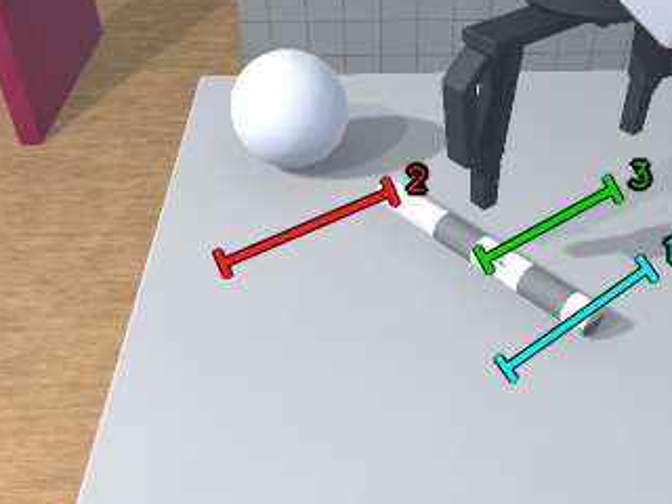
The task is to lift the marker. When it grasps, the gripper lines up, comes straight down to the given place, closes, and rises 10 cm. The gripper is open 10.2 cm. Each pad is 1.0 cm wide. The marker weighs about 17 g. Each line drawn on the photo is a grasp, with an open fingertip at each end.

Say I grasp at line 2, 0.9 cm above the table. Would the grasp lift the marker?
No
